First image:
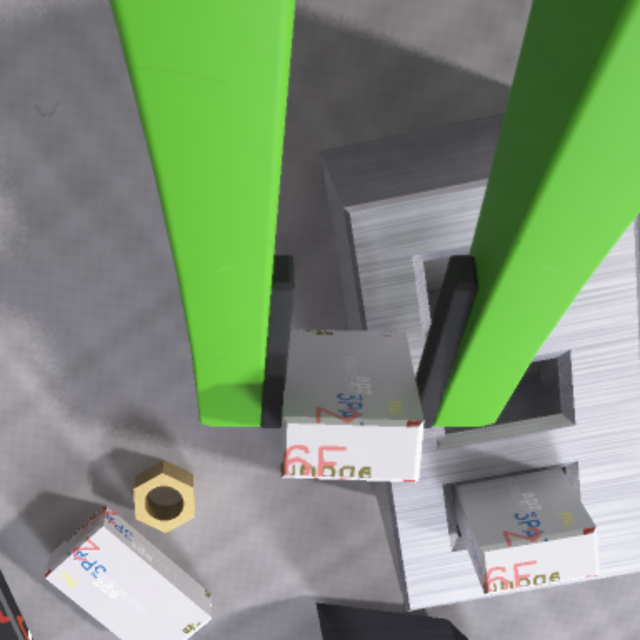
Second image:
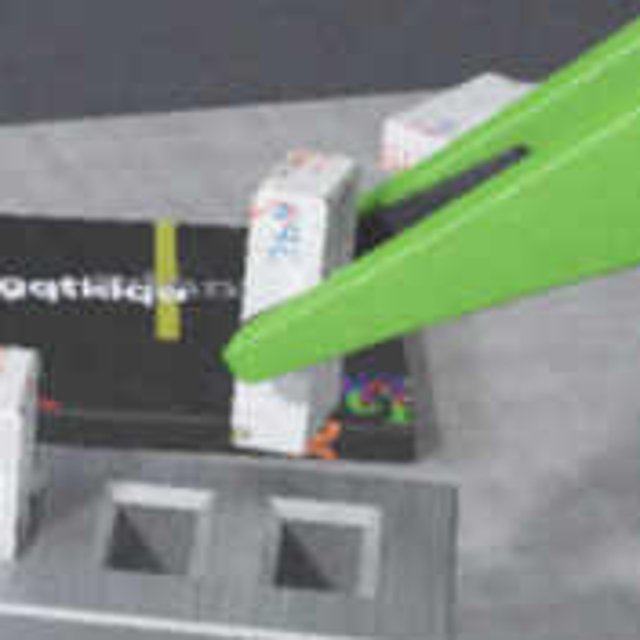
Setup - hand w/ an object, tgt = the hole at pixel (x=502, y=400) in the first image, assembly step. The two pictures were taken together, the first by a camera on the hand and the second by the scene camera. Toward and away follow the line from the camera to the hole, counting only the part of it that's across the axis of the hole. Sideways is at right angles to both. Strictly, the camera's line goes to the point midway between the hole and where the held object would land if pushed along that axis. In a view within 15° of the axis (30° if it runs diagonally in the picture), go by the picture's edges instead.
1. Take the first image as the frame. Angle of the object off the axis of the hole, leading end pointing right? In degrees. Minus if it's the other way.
+4
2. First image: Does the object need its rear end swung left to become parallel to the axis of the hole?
No
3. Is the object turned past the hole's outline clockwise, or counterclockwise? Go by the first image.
clockwise
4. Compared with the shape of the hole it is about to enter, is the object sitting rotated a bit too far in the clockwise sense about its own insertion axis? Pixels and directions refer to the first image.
Yes
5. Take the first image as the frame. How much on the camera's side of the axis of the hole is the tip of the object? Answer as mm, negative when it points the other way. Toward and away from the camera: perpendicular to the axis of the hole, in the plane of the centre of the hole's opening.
+15.4
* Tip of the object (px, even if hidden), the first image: (345, 356)
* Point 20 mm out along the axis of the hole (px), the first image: (543, 472)
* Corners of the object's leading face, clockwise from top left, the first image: (291, 331), (400, 334), (397, 380), (290, 377)
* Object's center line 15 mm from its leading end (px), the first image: (348, 407)
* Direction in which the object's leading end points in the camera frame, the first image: [0.07, -0.45, 0.89]
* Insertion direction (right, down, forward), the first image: [0.00, -0.44, 0.90]
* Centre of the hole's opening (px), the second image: (152, 528)
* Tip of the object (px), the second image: (284, 426)
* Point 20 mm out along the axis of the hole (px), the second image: (167, 337)
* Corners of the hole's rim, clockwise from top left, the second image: (117, 488), (200, 496), (187, 570), (102, 562)
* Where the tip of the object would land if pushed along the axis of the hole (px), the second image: (282, 451)
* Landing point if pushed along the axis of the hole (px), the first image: (342, 348)
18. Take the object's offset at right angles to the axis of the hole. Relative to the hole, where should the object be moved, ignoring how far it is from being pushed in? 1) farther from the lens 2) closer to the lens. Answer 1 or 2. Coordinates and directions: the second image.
2
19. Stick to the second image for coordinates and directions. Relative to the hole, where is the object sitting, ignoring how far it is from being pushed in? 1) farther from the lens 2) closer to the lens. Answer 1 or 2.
1
